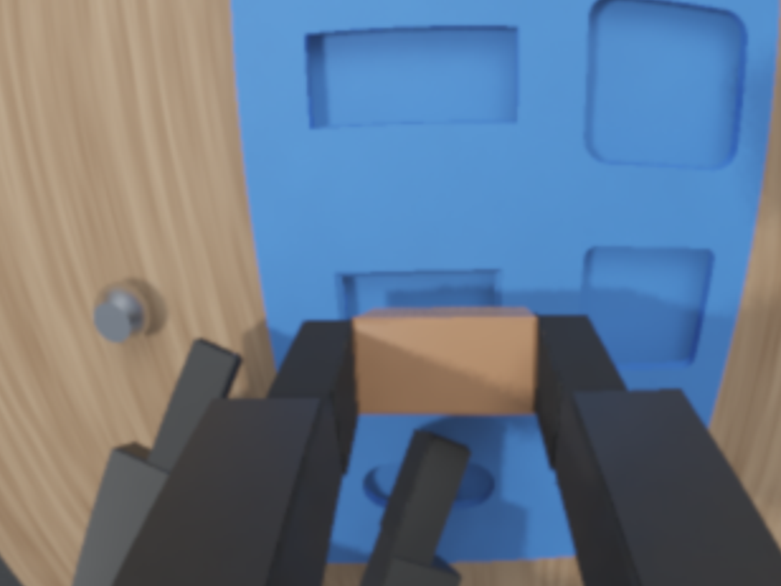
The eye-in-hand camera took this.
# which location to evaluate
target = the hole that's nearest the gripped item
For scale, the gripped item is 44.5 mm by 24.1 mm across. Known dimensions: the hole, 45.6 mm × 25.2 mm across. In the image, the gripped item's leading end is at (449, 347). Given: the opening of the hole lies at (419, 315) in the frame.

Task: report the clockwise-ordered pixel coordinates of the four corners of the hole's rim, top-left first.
(341, 279), (495, 275), (494, 350), (349, 353)
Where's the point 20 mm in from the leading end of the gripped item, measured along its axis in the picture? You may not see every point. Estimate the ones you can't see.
(446, 359)
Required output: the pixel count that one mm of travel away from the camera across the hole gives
3.0
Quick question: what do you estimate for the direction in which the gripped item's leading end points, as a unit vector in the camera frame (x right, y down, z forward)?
[0.02, -0.14, 0.99]
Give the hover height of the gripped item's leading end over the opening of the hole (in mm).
6.9 mm
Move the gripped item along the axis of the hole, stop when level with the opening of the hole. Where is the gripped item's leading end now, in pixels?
(449, 336)
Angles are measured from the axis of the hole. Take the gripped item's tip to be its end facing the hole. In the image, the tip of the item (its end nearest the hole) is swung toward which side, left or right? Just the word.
right
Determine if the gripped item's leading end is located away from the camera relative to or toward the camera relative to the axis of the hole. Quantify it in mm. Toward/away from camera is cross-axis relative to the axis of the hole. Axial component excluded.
away, 7.0 mm
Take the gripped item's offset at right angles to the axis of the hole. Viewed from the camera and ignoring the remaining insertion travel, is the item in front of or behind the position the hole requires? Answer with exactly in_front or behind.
behind
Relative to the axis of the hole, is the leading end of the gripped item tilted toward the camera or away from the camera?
away
